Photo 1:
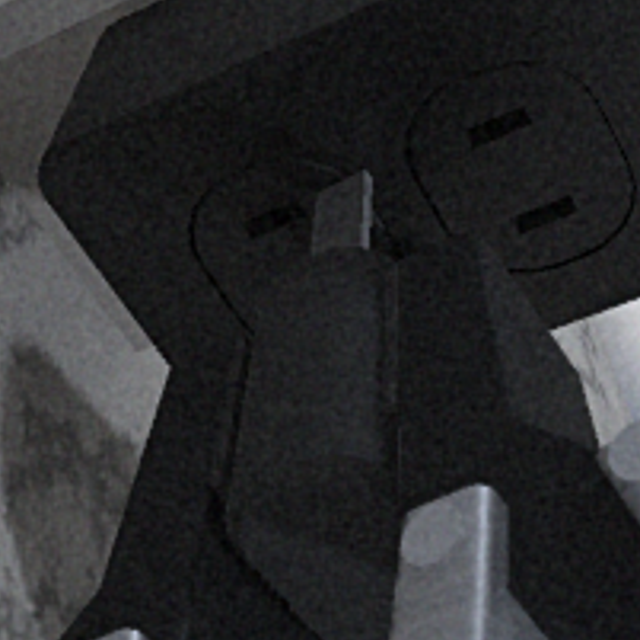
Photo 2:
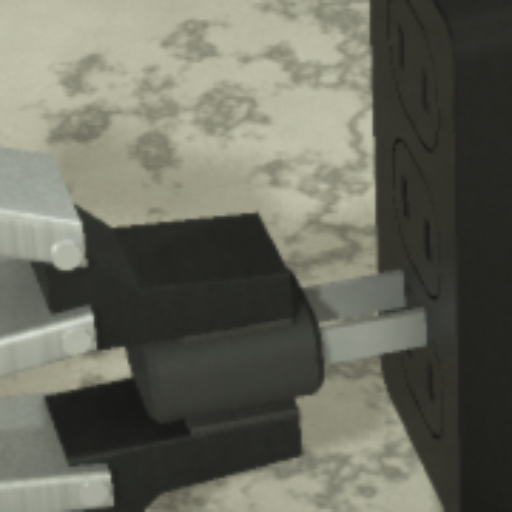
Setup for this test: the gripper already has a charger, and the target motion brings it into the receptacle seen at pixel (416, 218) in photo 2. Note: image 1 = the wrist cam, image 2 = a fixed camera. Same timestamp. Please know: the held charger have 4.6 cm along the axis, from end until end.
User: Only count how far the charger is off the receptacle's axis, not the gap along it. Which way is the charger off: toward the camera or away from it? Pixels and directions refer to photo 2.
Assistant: Away from the camera, 11.0 mm.
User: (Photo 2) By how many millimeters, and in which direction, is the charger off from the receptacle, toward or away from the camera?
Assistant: 11.0 mm away from the camera
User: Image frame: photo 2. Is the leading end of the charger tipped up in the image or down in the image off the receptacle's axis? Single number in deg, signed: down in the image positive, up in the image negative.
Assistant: 0
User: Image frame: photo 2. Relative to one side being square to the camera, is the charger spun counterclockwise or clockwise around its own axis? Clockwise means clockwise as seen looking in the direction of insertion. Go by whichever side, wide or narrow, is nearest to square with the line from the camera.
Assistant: Clockwise
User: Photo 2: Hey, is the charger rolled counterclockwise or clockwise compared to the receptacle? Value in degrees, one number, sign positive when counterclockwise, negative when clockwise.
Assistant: 4
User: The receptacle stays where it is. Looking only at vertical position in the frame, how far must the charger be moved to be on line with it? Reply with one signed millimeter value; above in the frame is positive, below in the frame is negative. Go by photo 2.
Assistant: +13.8 mm
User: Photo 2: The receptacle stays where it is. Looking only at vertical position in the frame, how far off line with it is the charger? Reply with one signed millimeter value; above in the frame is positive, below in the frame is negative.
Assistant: -13.8 mm
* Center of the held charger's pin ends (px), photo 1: [374, 224]
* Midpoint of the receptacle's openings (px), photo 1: [521, 172]
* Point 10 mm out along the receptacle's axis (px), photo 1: [528, 227]
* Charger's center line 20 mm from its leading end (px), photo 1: [369, 348]
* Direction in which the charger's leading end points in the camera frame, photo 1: [0.04, -0.44, 0.90]
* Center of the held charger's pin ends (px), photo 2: [416, 306]
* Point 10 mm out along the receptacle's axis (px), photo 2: [355, 229]
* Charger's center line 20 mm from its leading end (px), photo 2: [296, 328]
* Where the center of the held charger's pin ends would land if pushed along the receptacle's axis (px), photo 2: [416, 306]
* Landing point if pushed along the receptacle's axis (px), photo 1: [374, 223]
